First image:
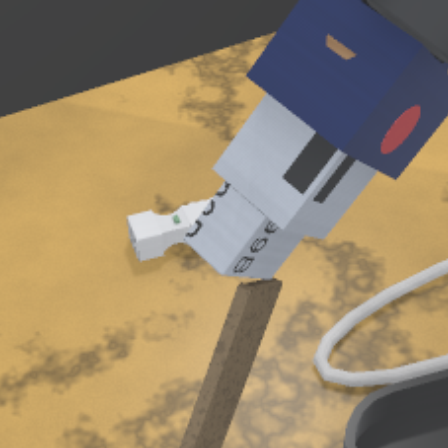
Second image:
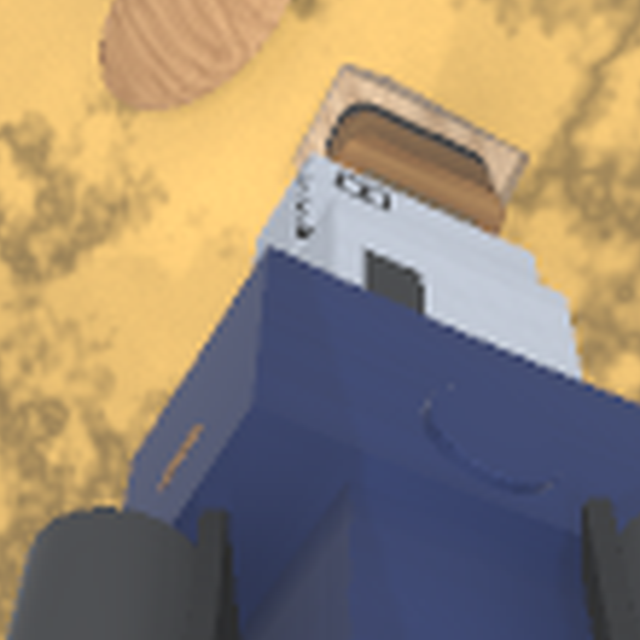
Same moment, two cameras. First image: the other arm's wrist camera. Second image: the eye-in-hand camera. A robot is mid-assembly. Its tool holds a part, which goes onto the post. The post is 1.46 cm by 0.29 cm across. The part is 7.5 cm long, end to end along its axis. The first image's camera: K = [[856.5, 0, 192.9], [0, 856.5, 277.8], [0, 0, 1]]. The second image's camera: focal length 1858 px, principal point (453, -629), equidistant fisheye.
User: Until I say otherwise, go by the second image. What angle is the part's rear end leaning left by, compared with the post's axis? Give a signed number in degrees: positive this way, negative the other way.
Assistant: 0.6
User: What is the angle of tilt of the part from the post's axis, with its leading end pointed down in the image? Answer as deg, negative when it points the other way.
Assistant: -17.2
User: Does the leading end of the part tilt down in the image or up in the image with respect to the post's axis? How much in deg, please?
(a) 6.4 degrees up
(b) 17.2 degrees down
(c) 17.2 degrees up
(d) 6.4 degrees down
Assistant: c
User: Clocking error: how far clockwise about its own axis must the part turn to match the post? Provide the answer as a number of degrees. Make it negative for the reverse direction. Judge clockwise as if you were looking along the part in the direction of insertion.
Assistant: -1.7
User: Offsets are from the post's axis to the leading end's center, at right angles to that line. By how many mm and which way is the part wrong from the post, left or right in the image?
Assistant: 4 mm left
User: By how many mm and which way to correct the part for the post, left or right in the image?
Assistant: 4 mm right
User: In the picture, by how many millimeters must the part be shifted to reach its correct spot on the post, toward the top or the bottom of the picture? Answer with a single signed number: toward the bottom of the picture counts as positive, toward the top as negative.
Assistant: +8 mm
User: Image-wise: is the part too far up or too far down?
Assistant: Too far up
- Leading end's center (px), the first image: (228, 260)
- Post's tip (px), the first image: (262, 281)
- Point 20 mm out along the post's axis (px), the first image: (297, 185)
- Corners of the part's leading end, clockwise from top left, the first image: (181, 238), (234, 247), (271, 280), (221, 276)
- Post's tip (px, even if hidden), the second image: (440, 324)
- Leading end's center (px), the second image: (395, 249)
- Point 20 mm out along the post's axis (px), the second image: (453, 386)
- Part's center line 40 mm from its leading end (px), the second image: (405, 525)
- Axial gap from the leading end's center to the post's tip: 3 mm
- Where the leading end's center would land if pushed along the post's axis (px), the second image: (394, 243)
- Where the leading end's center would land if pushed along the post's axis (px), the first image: (223, 274)
